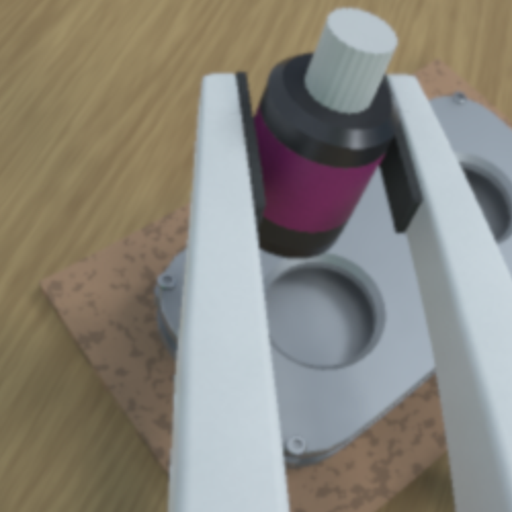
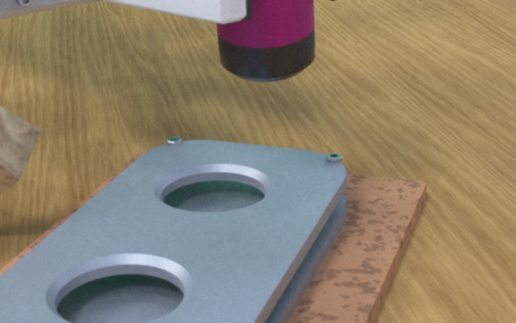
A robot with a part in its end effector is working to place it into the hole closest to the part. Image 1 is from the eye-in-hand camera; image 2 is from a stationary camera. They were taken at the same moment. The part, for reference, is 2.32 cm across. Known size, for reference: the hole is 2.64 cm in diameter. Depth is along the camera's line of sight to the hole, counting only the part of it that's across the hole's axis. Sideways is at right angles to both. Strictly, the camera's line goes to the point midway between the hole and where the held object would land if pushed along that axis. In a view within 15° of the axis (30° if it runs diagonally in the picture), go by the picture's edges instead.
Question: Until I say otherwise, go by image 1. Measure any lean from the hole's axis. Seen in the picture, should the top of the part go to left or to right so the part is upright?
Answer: left
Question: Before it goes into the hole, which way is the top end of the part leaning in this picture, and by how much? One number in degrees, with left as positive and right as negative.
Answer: -4°
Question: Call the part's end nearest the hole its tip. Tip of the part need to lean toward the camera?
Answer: No
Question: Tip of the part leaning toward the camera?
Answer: Yes
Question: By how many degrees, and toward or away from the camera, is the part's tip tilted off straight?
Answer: 10 degrees, toward the camera.
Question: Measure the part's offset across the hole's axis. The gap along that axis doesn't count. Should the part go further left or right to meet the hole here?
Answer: right
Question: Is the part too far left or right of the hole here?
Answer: left
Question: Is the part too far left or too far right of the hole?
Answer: left
